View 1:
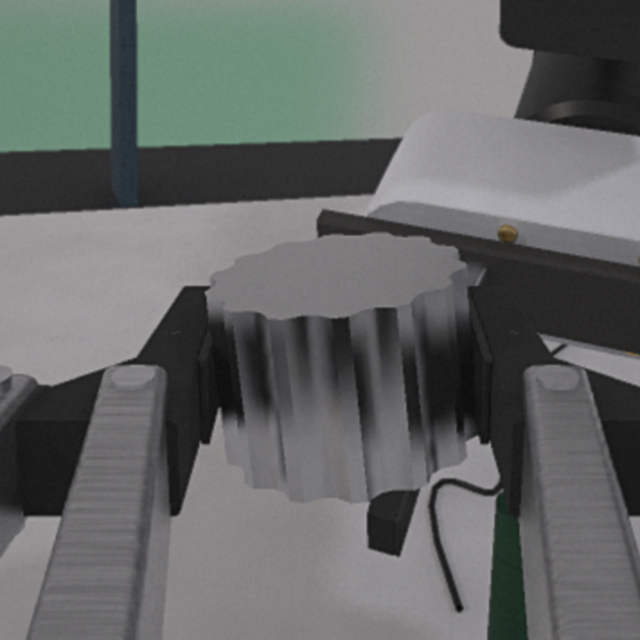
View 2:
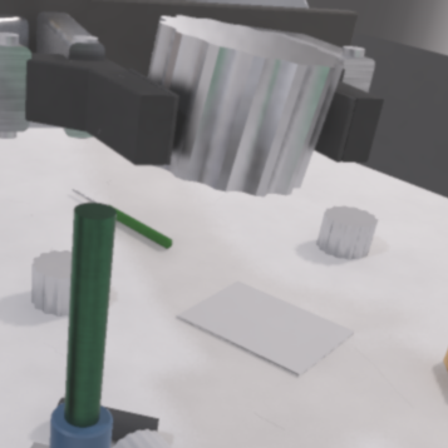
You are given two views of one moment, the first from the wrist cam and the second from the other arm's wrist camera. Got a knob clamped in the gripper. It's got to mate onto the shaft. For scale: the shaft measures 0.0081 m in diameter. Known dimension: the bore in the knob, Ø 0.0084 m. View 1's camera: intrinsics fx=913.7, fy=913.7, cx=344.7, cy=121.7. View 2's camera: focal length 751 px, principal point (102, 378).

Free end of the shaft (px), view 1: (527, 505)
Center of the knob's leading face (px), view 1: (352, 431)
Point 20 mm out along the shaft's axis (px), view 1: (537, 359)
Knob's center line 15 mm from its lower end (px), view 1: (340, 321)
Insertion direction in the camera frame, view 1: [-0.03, 0.99, 0.16]
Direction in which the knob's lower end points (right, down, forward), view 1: [0.10, 0.98, 0.16]
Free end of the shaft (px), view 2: (95, 210)
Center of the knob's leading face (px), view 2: (216, 162)
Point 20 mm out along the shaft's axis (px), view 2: (102, 101)
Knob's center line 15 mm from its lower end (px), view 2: (239, 80)
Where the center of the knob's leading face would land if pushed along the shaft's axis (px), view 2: (209, 206)
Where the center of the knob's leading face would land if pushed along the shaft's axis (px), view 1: (350, 494)
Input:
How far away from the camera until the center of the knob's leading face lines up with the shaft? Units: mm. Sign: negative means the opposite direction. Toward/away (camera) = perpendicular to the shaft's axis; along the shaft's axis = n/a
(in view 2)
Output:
-7.9
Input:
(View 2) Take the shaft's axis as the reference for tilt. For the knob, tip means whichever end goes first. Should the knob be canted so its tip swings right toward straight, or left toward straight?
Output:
Right
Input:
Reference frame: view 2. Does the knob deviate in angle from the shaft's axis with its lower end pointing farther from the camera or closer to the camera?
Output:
Closer
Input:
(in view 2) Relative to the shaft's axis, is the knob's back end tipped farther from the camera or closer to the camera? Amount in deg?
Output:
3 degrees farther
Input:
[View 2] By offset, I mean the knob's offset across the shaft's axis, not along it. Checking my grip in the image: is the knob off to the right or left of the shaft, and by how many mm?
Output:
Right, 21.6 mm
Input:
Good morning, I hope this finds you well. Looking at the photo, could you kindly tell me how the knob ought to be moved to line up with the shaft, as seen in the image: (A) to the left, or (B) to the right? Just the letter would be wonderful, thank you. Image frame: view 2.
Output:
A
